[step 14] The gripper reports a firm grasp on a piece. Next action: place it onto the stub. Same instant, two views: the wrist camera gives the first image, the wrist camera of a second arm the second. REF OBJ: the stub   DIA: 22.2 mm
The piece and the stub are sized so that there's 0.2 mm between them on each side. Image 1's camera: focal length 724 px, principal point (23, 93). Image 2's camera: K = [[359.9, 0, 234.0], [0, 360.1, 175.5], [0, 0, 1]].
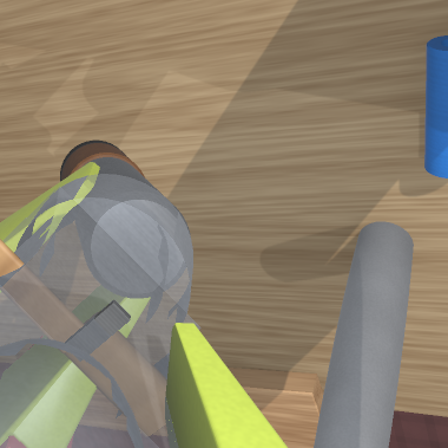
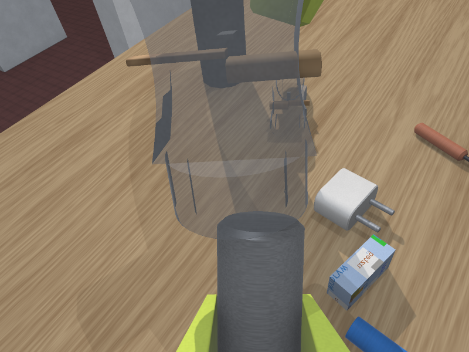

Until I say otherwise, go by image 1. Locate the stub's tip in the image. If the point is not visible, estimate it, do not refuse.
(138, 246)
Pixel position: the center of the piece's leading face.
(110, 251)
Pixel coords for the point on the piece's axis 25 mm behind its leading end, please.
(87, 312)
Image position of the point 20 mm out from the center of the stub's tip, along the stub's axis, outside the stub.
(154, 273)
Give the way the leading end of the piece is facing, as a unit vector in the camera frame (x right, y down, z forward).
[0.26, -0.19, 0.95]
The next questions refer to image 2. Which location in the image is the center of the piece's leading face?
(240, 201)
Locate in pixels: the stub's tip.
(260, 220)
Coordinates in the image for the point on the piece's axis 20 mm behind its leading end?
(233, 121)
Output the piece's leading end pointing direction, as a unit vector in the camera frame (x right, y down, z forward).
[0.09, 0.90, 0.42]
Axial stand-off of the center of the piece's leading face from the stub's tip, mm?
6 mm
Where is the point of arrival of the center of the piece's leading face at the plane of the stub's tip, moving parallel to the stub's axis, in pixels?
(240, 224)
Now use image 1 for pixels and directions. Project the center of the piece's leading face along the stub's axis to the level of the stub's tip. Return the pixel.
(107, 244)
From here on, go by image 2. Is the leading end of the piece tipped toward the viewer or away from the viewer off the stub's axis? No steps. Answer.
Away
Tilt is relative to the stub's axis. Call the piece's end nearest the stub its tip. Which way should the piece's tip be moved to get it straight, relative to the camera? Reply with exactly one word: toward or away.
toward
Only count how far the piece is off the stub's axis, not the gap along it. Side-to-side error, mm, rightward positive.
-5 mm
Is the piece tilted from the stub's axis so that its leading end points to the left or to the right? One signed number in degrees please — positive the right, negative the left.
5
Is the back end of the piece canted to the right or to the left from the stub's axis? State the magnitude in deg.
5° left
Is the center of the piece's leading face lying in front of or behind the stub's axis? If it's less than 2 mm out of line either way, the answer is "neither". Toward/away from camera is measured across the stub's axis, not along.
In front
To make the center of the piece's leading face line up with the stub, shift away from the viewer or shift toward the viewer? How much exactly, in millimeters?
4 mm away
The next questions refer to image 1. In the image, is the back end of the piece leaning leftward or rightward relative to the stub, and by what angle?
Leftward, 14°
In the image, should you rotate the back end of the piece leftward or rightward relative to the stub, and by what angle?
Rightward, 14°
